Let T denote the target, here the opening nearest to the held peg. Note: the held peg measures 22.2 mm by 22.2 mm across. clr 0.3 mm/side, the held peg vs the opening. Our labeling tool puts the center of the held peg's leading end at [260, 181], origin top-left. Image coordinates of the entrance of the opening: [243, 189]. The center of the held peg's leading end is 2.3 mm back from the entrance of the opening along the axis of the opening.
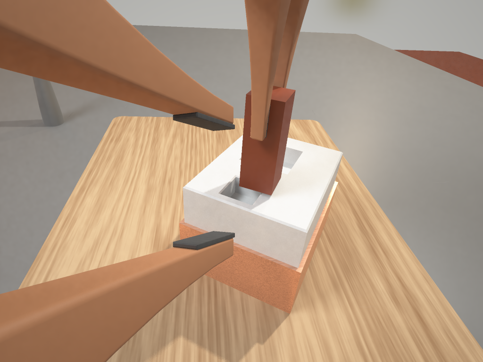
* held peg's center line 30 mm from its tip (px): [265, 142]
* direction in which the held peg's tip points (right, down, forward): [-0.07, 0.82, 0.57]
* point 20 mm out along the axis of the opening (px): [245, 163]
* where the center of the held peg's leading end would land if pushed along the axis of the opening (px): [260, 184]
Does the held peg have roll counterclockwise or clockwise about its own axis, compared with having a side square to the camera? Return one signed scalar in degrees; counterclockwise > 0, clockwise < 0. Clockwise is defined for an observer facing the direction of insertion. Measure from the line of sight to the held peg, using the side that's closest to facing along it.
-15
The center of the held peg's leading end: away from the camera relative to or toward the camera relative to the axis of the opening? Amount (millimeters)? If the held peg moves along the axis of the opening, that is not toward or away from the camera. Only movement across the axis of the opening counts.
away, 7.2 mm
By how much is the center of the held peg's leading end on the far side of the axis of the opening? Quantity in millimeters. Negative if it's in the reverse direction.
7.2
